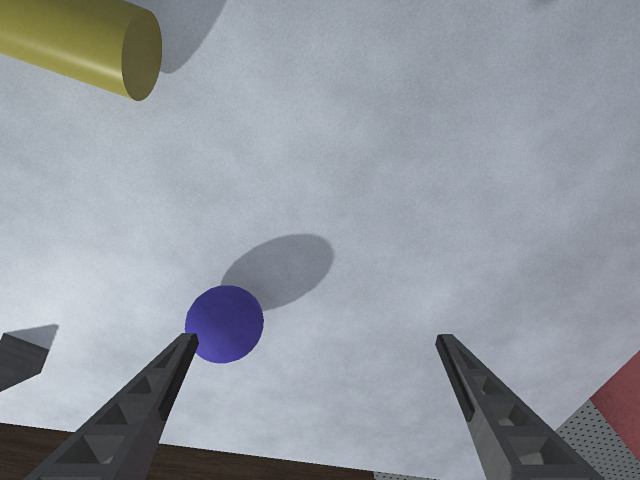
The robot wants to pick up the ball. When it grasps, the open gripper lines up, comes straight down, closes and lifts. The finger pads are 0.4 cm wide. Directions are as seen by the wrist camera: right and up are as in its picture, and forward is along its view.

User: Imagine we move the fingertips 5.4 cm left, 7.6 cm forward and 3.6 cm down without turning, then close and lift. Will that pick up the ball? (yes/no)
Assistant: no
